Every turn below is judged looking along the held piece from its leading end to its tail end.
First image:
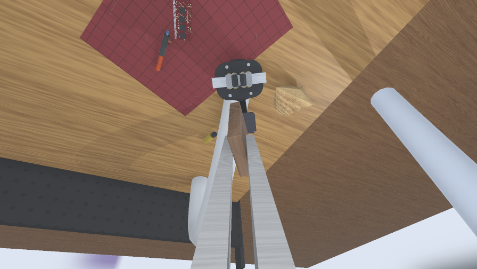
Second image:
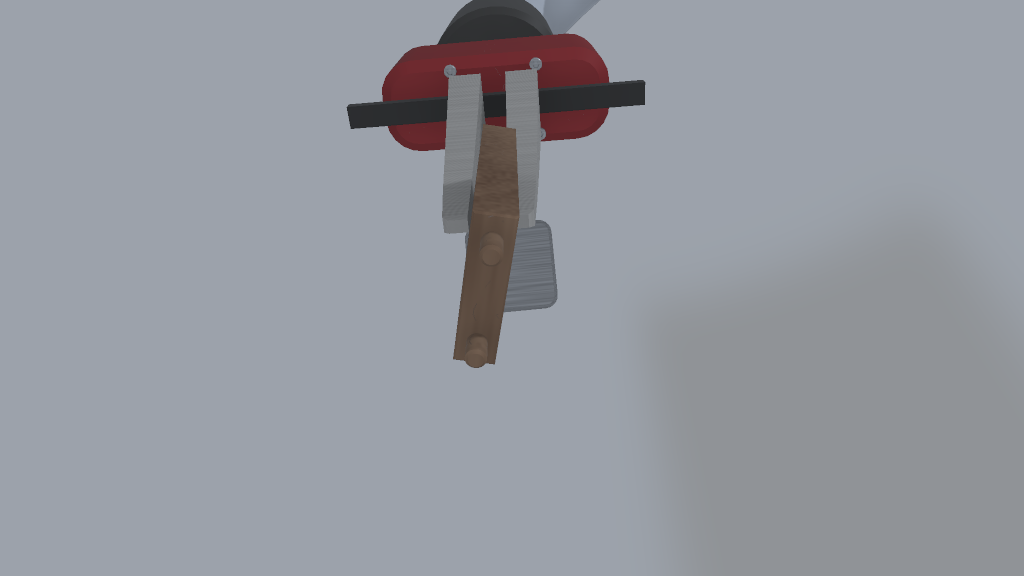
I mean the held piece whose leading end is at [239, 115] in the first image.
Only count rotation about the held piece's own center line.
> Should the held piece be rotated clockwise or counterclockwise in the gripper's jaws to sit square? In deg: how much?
counterclockwise, 13°
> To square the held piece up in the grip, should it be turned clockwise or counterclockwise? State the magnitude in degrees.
counterclockwise, 13°
